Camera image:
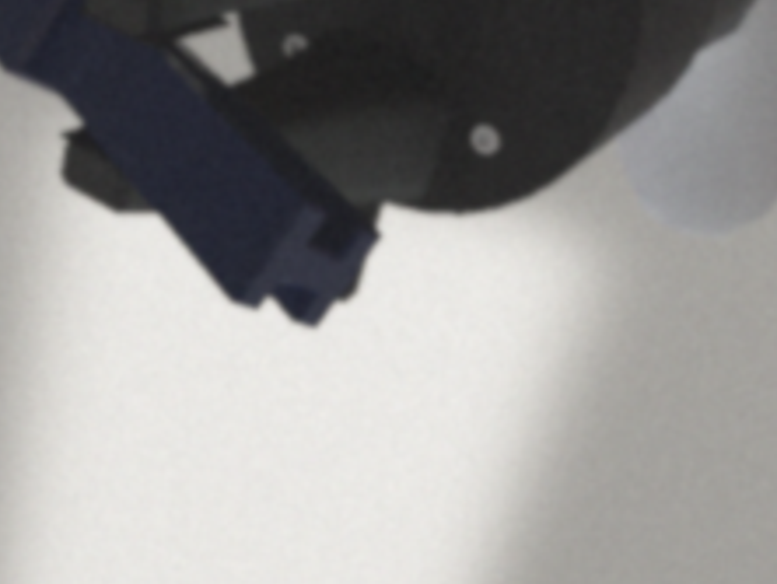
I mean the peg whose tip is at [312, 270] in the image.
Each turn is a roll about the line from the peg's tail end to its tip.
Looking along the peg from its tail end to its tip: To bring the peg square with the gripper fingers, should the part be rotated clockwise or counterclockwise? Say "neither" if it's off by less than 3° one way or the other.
clockwise
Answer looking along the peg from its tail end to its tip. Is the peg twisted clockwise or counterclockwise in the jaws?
counterclockwise
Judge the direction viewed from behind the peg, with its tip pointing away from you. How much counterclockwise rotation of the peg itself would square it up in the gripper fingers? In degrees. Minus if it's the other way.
-25
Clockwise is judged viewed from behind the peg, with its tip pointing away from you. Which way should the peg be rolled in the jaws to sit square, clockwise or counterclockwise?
clockwise
